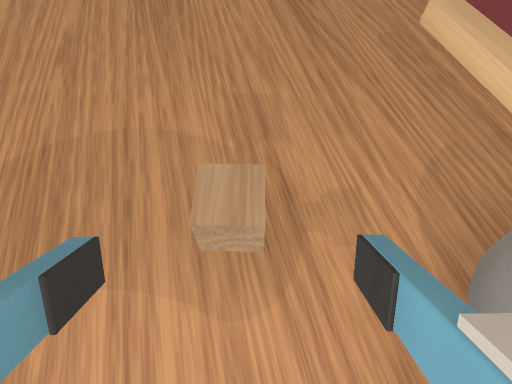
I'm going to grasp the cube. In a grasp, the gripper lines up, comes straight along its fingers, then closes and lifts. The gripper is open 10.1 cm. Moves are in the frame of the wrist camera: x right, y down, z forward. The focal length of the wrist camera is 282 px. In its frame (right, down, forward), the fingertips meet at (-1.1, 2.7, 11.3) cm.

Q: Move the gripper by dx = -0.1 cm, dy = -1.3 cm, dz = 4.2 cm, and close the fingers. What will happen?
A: It's held firmly, and lifts cleanly.
